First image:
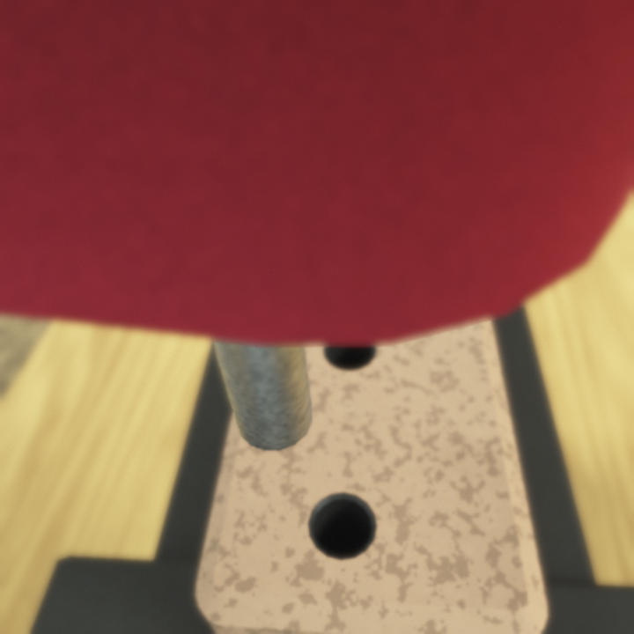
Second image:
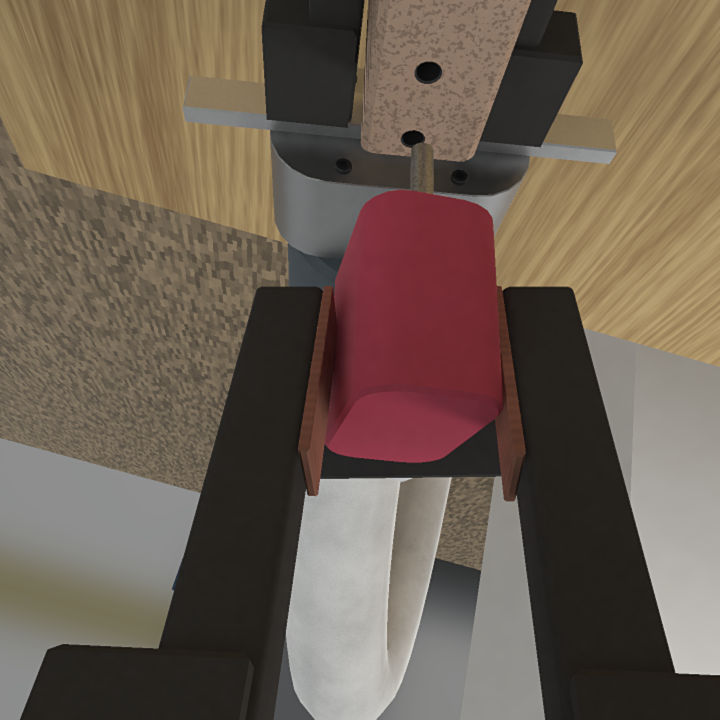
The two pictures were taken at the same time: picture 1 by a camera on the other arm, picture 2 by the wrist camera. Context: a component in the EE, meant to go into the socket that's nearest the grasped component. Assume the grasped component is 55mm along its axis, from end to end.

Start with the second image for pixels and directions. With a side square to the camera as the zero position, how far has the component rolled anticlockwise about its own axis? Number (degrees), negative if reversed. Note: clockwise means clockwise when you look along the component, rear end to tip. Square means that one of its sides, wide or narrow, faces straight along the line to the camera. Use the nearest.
-16
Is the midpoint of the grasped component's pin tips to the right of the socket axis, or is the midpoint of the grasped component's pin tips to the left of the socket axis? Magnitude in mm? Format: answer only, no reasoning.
left, 2 mm
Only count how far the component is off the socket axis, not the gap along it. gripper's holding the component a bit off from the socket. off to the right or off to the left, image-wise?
to the left
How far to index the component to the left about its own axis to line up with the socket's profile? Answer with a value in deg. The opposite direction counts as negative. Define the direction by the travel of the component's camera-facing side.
7
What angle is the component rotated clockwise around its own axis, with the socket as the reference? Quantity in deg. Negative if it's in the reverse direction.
7
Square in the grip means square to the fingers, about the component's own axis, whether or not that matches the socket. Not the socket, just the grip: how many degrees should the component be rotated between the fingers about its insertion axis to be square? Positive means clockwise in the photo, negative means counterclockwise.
-16°
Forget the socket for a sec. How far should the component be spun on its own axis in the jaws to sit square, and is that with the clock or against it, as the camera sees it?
16 degrees against the clock
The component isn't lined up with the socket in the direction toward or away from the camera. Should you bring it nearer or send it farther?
Nearer
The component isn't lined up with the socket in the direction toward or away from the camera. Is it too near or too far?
Too far
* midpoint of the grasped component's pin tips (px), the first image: (309, 305)
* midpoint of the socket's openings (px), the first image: (346, 426)
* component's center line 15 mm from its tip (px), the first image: (288, 95)
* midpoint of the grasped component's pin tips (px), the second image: (408, 179)
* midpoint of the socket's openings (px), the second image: (420, 108)
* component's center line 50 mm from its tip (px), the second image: (405, 404)
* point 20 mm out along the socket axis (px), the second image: (419, 180)
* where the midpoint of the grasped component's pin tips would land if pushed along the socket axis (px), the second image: (409, 114)
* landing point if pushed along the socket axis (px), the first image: (323, 444)
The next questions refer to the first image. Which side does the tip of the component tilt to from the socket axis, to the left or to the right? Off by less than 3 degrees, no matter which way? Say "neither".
neither
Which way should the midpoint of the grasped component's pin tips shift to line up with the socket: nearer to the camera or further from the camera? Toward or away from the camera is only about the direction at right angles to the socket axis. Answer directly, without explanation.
further
